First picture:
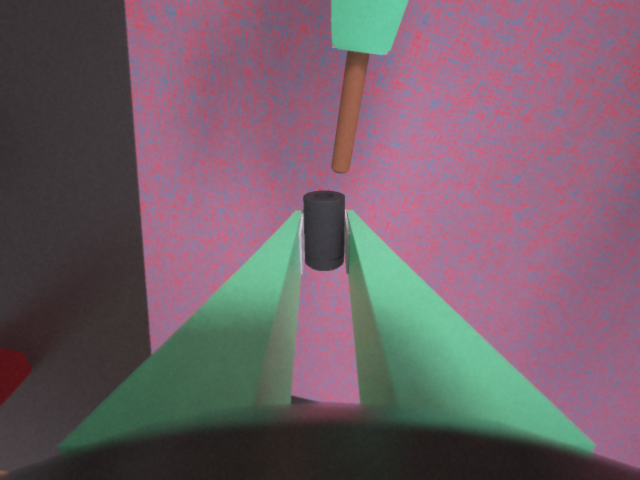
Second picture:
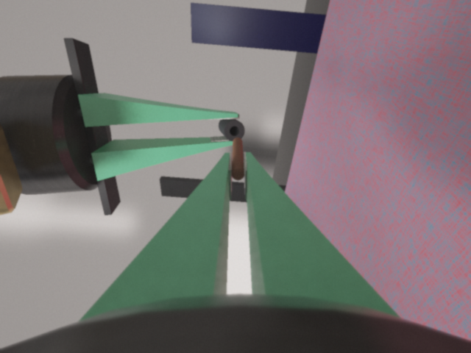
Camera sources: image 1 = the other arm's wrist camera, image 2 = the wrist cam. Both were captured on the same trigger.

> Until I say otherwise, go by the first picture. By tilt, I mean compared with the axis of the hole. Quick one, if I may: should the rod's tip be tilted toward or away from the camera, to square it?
Toward

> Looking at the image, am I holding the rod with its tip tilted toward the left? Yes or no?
Yes

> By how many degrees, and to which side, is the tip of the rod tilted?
7° to the left

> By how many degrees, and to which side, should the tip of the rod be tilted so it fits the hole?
7° to the right

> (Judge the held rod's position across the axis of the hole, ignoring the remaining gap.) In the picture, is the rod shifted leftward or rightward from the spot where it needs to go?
It's shifted rightward.

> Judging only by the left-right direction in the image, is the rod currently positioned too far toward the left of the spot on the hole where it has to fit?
No

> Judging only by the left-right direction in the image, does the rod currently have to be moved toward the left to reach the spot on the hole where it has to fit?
Yes
